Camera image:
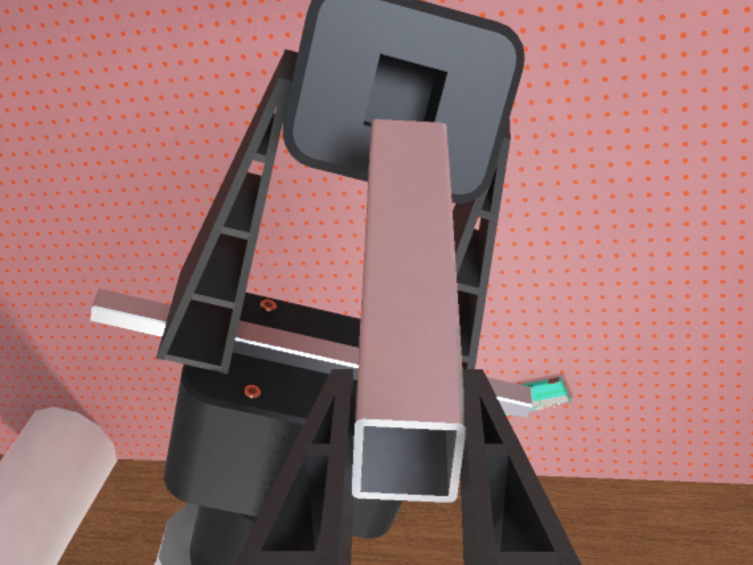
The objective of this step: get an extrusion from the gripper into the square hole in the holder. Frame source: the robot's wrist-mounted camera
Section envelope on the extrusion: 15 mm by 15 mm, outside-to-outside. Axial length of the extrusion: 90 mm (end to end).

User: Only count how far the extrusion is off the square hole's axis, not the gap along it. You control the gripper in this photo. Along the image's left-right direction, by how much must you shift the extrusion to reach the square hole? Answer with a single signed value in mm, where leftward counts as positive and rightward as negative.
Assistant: -2.3 mm

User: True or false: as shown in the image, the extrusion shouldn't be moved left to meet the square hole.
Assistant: True

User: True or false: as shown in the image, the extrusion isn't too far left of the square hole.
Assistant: False

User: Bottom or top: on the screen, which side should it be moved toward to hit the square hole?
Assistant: top

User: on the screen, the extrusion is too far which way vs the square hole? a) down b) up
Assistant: a

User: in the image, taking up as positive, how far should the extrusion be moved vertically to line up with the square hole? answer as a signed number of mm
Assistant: +9.8 mm

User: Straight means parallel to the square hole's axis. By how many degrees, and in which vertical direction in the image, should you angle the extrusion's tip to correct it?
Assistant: 22° down

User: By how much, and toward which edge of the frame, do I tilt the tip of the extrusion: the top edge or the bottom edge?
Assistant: 22° toward the bottom edge

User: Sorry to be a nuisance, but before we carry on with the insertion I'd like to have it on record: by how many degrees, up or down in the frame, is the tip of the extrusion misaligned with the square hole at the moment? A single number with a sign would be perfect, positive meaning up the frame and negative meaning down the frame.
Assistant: +22°

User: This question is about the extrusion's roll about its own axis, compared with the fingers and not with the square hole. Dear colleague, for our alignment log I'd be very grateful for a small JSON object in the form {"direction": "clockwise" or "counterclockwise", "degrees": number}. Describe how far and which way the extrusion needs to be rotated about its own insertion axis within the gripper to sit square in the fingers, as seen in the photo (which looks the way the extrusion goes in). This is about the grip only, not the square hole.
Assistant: {"direction": "counterclockwise", "degrees": 4}

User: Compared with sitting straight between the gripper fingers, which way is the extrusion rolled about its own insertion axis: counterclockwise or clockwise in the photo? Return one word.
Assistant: clockwise

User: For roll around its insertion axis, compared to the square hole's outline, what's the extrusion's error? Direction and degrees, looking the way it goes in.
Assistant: Counterclockwise 12°

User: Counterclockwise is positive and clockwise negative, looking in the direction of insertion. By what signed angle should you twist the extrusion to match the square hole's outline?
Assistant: -12°

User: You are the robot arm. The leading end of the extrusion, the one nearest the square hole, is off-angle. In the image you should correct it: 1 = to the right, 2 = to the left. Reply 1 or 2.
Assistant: 2
